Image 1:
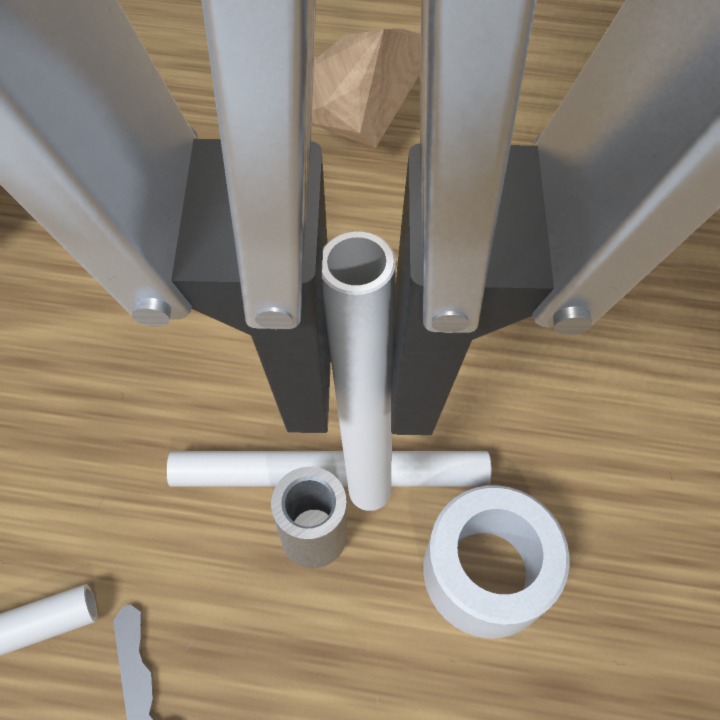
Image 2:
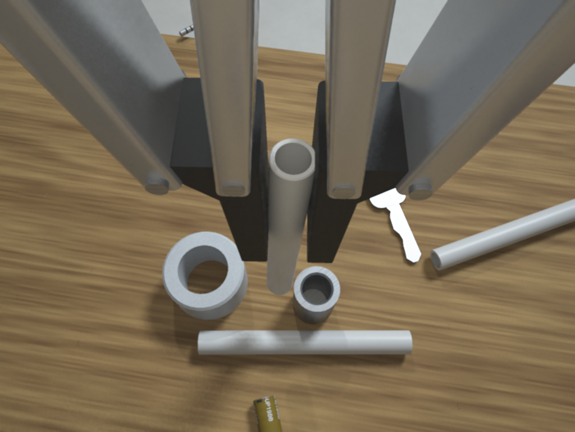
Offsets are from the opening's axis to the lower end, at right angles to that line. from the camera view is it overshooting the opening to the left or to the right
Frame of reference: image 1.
to the right
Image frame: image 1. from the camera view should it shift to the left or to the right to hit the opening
to the left
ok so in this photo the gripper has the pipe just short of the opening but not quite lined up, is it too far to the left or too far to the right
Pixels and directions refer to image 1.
too far to the right
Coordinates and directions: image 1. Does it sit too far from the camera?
No.
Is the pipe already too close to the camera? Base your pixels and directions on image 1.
Yes
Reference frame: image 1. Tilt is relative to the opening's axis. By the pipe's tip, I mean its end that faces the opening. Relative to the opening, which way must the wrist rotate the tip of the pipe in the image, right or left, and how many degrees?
Left, 2 degrees
